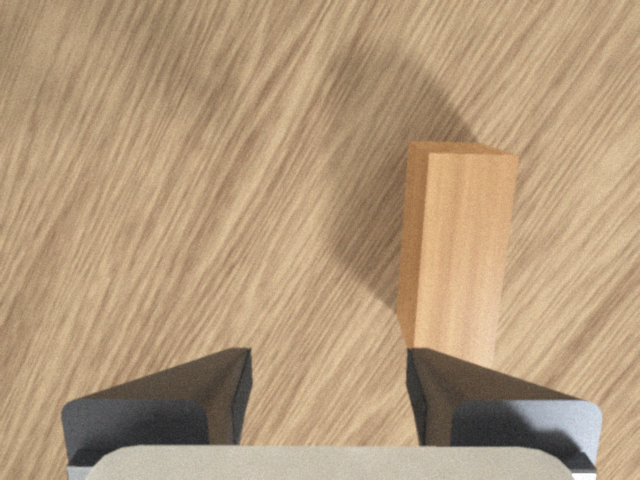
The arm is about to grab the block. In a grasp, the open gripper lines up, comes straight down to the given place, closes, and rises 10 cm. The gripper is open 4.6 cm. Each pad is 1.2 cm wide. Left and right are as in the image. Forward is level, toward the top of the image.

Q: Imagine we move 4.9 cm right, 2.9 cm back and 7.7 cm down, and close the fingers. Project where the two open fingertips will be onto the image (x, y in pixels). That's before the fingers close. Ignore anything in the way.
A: (386, 338) and (487, 338)

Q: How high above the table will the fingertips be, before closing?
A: 1.5 cm

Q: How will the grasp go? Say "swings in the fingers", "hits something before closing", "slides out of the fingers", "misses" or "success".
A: success
